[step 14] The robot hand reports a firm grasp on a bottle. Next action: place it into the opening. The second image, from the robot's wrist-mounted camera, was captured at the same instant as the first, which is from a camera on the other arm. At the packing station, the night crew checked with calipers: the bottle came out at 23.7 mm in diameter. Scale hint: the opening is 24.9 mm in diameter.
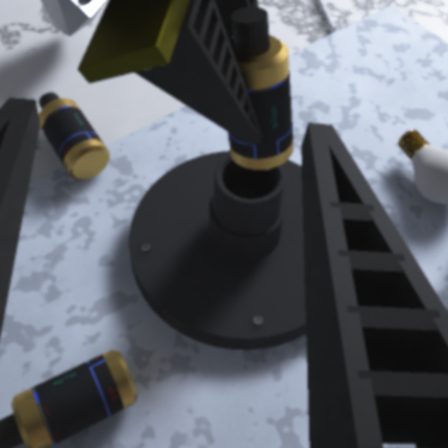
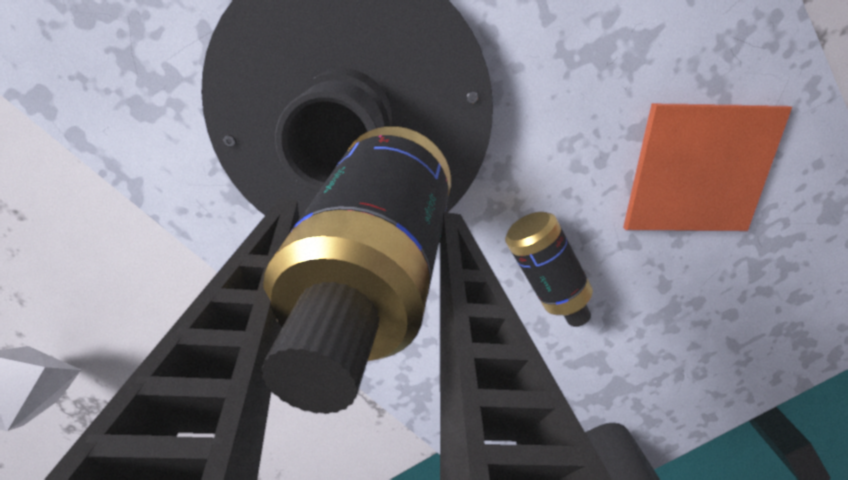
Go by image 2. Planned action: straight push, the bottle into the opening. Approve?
No. Swing the bottle's back end 10° to the right and 8° toward the top of the picture, pivoting on its leading end. Shift the bottle 21.6 mm to the left and 2.8 mm toward the bottom of the picture. Then slide it straight in.

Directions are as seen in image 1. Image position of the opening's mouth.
(250, 175)

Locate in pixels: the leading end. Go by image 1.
(262, 153)

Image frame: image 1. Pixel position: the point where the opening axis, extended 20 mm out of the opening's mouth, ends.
(252, 144)

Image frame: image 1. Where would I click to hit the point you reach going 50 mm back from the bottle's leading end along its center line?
(251, 33)

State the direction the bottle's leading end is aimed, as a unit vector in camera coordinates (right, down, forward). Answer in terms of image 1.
[0.09, 0.78, 0.62]

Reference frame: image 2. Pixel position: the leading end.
(398, 175)

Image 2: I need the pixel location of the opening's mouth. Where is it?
(328, 144)

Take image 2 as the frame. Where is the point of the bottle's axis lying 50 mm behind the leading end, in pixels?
(326, 342)

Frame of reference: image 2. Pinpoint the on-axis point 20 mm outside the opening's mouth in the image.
(316, 163)

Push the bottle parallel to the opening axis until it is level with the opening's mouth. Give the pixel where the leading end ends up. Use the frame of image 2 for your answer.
(400, 135)

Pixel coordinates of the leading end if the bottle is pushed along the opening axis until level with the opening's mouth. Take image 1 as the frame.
(255, 215)

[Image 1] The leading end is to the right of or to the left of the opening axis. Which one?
right

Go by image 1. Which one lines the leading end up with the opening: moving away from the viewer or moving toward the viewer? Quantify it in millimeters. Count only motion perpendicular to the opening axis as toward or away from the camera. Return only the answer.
away, 21.4 mm

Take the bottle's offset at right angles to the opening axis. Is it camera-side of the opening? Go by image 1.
Yes.
